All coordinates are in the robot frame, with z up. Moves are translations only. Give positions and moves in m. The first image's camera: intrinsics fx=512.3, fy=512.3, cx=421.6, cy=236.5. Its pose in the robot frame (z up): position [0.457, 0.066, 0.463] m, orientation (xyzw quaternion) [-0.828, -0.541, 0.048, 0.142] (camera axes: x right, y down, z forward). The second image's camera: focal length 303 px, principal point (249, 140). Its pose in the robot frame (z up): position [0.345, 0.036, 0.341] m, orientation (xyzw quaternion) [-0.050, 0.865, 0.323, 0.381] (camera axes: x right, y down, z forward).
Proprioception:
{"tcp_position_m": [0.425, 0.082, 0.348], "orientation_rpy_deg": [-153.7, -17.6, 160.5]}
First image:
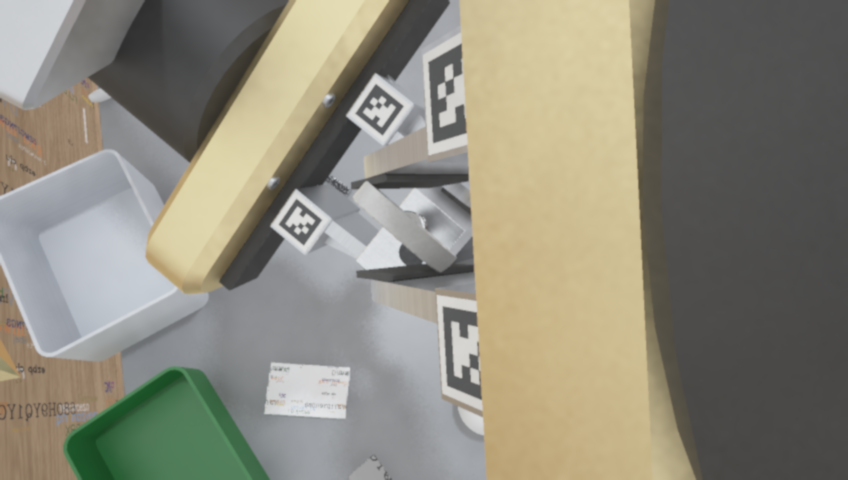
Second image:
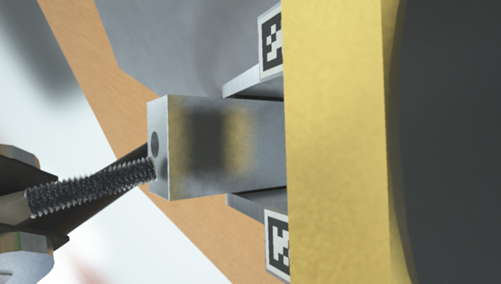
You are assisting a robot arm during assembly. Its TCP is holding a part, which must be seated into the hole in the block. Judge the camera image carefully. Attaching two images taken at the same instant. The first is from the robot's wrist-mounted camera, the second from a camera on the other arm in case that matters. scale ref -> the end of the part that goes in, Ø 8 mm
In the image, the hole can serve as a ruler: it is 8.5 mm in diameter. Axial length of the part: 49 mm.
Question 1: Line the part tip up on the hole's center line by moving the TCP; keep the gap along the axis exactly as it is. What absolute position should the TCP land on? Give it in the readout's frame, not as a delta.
[0.431, 0.078, 0.344]
